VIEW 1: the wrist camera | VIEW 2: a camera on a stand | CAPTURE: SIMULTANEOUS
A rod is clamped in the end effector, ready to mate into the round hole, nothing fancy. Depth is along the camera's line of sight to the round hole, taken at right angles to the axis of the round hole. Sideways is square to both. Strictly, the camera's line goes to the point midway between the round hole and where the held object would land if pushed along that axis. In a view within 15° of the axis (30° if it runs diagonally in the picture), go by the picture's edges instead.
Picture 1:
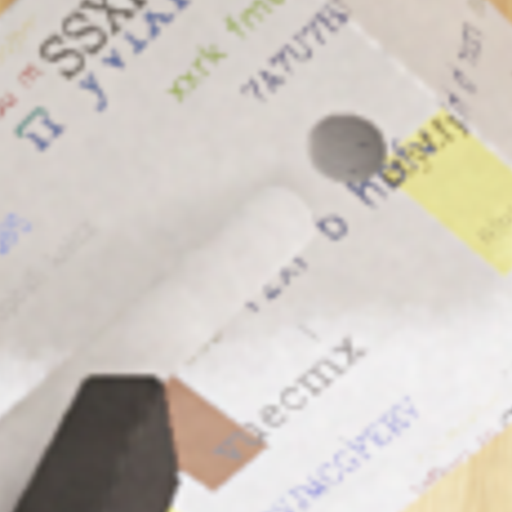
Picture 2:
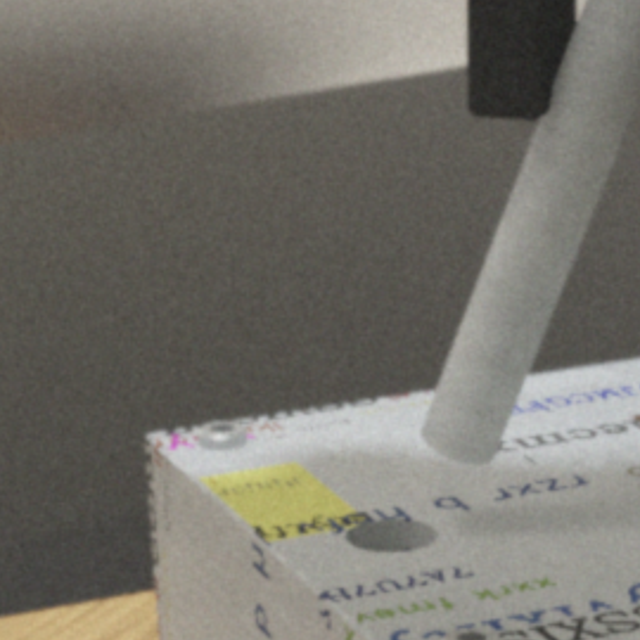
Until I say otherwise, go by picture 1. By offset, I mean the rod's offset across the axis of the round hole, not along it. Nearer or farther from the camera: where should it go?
nearer
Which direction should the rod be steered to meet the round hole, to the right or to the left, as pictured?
It should be steered to the right.
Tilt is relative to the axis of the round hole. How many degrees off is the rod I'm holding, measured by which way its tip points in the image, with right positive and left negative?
19°
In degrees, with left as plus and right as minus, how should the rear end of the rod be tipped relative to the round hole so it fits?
-19°
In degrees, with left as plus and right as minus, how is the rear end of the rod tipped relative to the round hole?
+19°
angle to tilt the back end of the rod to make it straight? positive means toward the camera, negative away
+9°
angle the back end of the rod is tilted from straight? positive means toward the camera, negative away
-9°
